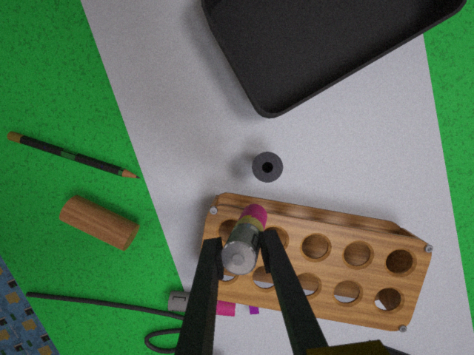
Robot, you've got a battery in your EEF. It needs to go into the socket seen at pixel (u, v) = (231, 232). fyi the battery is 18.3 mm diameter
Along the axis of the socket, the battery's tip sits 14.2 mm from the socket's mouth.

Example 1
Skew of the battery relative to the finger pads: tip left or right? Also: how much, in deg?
Right, 12 degrees

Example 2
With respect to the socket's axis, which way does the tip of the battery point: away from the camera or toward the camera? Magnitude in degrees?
Toward, 1 degree

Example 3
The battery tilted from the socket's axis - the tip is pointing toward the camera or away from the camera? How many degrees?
Toward, 1 degree

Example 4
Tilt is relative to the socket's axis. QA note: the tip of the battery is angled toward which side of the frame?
Right

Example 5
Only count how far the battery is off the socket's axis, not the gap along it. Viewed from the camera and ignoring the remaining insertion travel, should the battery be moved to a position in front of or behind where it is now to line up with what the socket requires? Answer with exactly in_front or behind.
behind

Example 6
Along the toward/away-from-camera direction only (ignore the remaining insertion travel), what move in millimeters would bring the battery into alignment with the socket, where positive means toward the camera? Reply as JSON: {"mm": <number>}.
{"mm": -20}

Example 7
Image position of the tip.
[254, 215]

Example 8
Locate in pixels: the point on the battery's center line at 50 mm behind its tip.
[243, 245]

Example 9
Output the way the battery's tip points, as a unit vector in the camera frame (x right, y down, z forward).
[0.19, -0.19, 0.96]

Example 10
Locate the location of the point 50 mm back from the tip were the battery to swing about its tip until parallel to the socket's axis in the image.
[256, 244]

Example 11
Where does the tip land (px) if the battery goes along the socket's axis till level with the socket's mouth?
[254, 209]

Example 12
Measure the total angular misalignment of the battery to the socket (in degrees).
8 degrees
